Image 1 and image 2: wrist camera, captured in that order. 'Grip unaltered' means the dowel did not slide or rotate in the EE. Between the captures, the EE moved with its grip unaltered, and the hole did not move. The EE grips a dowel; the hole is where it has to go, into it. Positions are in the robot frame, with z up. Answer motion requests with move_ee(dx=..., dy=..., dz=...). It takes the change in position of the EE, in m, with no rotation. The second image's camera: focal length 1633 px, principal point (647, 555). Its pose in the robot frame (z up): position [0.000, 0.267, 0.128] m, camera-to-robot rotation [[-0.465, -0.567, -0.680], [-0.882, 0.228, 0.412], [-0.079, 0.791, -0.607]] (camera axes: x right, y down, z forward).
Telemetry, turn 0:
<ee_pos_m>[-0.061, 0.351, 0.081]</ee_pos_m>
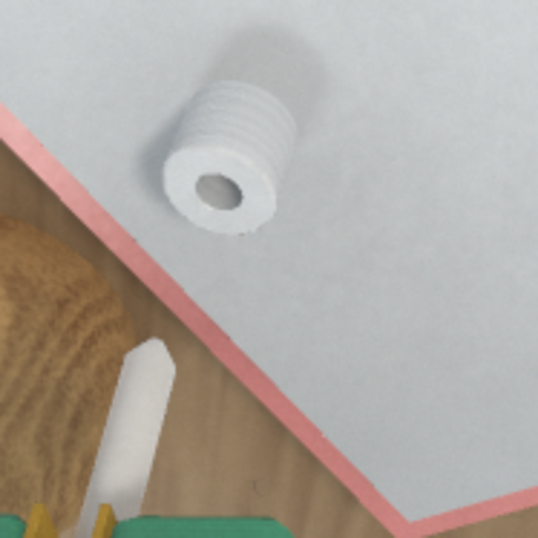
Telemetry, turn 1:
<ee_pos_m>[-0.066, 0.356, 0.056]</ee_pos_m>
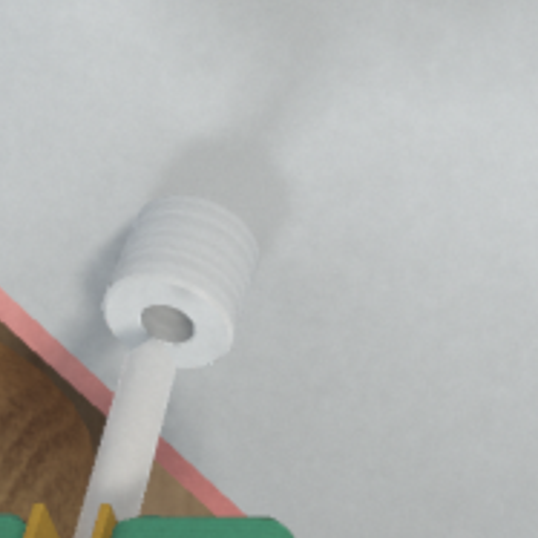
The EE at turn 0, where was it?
[-0.061, 0.351, 0.081]
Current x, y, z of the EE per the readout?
[-0.066, 0.356, 0.056]
